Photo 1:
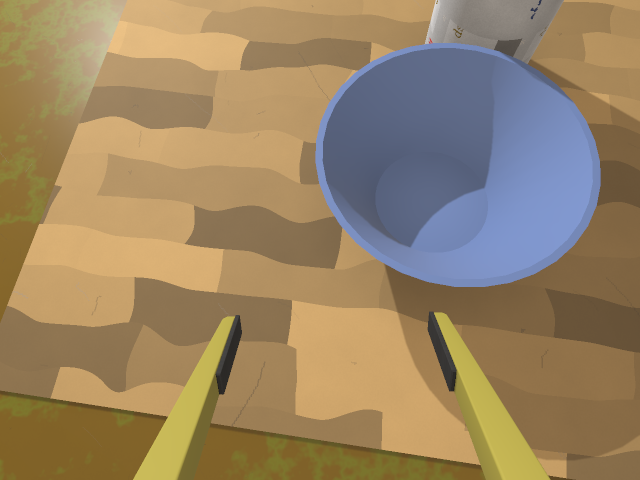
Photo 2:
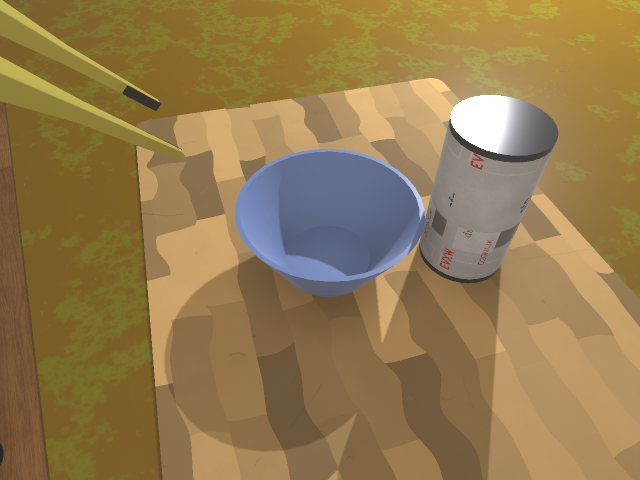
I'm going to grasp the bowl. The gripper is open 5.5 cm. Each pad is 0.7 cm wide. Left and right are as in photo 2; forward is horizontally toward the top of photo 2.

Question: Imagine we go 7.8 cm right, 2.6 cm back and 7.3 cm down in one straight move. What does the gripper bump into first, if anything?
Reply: The bowl
